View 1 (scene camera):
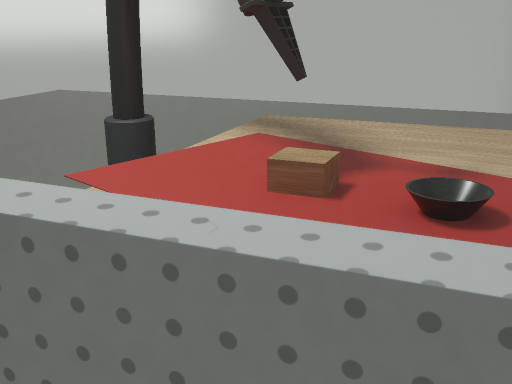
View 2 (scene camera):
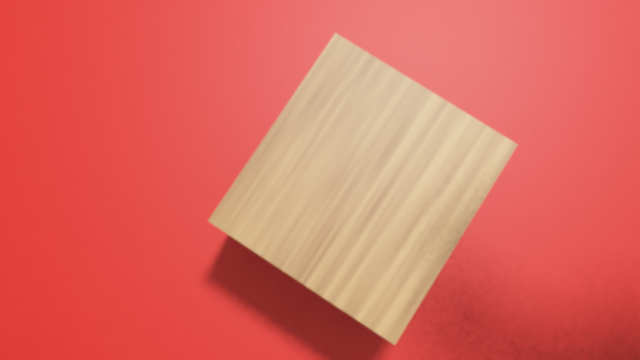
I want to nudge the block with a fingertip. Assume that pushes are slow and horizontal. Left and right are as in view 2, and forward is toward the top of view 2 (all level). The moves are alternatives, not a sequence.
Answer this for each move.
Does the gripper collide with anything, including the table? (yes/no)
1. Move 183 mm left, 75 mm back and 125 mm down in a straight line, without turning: yes
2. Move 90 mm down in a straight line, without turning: no
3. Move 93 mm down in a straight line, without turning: no
